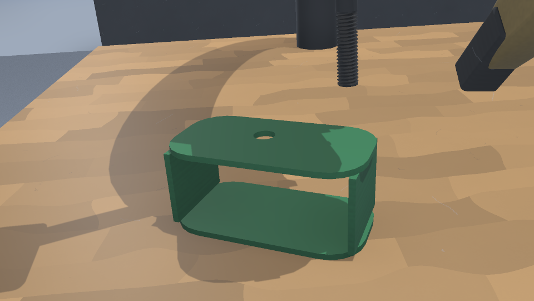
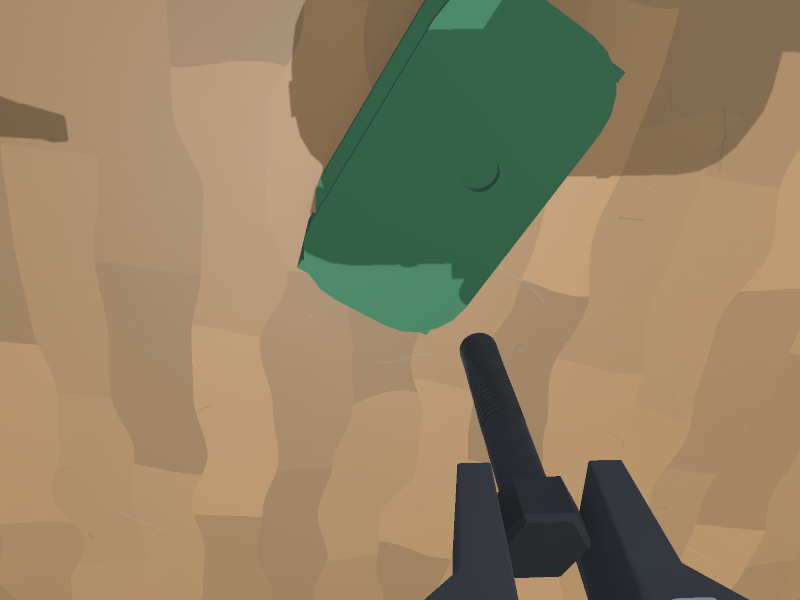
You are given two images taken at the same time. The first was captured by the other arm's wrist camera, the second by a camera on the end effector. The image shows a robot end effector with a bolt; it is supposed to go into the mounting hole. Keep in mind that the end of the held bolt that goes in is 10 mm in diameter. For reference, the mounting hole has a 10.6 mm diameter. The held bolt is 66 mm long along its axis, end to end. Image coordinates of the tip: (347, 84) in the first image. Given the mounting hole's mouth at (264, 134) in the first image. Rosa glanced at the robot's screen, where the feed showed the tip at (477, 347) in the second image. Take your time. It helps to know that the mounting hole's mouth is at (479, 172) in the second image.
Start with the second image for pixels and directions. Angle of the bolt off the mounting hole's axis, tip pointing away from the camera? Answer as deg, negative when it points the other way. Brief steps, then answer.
Tip at (477, 347)
50 mm back along its center line: (522, 485)
If it were straight, that would be at (513, 489)
The difference has a component of 1.2 px closer to the camera
At about 3.71 px/mm, that's 1.2 / 3.71 = 0.3 mm
Its rear end leans asin(0.3 / 50) = 0° that way
Answer: 0

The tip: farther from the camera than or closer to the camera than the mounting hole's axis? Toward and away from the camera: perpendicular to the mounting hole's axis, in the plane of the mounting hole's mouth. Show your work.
The second image: tip at (477, 347), mounting hole at (479, 172)
The first image: tip at (347, 84), mounting hole at (264, 134)
Let g be the gap along the axis, d the offset away from the second image's camera, and s the offset to the right in the second image
s ≈ -14.4 mm
In the second image it looks 41.0 mm out along the axis: 0.34 g + 0.93 d + 0.11 s = 41.0
In the first image it looks 21.2 mm out along the axis: 0.93 g + 0.18 d + 0.34 s = 21.2
Solving: g = 20.7 mm, d = 38.2 mm
Answer: Farther
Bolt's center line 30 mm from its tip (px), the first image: (346, 18)
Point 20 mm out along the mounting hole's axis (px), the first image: (261, 94)
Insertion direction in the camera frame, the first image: [0.05, 0.91, 0.41]
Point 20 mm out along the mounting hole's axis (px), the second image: (491, 199)
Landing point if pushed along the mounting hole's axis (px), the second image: (467, 308)
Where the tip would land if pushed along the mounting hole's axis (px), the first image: (347, 125)

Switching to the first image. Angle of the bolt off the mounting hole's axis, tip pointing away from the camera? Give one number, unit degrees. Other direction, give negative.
-2

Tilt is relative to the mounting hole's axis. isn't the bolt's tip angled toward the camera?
yes
